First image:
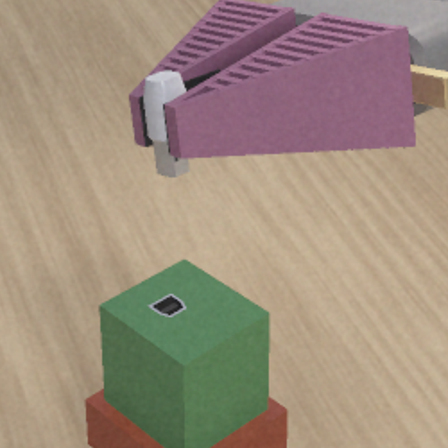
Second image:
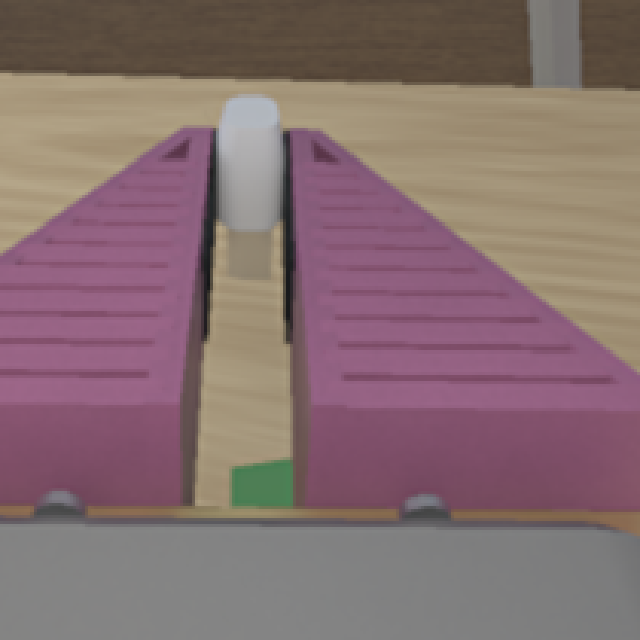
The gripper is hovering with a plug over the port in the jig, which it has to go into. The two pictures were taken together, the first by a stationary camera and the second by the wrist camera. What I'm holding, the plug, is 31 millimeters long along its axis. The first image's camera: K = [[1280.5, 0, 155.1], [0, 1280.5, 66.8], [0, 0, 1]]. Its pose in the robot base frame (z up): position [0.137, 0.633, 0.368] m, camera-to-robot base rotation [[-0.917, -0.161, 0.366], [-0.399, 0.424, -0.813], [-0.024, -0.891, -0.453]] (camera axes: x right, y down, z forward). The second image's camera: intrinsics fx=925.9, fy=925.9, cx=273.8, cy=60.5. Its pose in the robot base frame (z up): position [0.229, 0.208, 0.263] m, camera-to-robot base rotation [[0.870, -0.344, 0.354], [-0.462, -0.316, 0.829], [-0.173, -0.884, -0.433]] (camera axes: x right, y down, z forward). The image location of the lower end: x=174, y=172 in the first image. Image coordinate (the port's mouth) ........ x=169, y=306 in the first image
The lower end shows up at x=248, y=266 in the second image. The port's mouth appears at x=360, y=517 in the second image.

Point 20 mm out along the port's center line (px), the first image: x=167, y=256
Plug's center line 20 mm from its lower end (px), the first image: x=166, y=110
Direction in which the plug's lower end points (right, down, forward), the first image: [0.12, 0.95, 0.28]
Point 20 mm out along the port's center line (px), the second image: x=345, y=444
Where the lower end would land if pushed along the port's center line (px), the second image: x=303, y=501
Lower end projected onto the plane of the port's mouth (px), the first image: x=178, y=328

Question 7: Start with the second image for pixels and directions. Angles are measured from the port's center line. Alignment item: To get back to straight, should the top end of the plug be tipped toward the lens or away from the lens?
The top end should be tipped 3° away from the lens.

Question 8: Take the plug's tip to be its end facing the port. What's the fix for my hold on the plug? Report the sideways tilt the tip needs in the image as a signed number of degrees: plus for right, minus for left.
11°

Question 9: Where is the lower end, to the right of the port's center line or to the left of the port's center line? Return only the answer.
Left

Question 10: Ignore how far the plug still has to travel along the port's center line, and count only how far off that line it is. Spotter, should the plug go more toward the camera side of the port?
Yes

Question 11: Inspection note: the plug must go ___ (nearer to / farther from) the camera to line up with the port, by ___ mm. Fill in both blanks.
Nearer to, 6.4 mm

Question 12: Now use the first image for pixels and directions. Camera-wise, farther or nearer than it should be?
Nearer

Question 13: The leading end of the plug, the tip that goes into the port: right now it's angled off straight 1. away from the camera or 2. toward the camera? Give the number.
2

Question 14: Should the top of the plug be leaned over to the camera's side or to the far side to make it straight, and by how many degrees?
To the camera's side, 10 degrees.
